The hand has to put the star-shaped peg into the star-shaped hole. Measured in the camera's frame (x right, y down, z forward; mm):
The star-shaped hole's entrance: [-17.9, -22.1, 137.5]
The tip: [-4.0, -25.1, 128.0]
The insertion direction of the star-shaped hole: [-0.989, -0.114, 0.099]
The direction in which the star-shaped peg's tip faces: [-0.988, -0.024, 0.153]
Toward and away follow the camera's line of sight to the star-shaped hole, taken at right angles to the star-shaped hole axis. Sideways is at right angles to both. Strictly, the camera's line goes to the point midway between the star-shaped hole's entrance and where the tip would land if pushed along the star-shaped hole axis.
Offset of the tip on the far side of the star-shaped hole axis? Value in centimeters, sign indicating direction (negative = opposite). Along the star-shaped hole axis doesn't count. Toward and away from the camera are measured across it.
-0.72
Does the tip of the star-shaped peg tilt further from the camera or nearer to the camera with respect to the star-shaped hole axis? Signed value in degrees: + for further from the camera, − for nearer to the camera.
2
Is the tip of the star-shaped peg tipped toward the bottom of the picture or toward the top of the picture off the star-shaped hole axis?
down
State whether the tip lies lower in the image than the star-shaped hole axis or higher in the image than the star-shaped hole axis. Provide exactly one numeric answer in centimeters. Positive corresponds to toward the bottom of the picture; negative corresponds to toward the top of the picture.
-0.59
